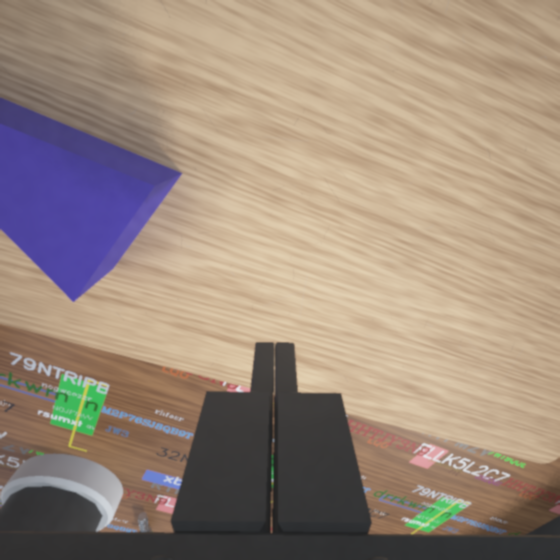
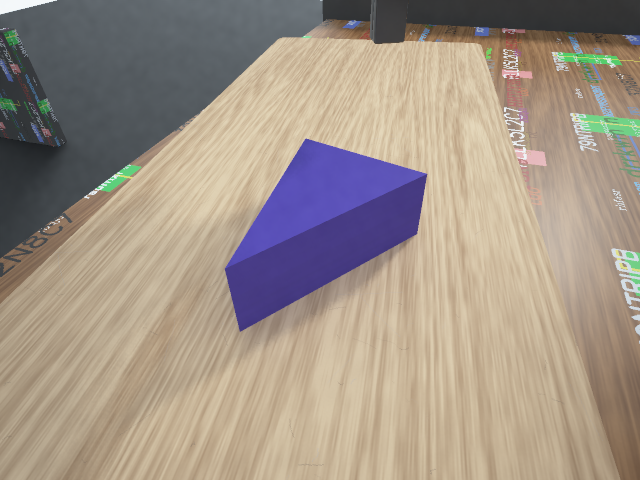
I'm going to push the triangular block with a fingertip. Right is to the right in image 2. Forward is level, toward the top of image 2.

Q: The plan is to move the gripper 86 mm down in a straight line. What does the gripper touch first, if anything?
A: The table
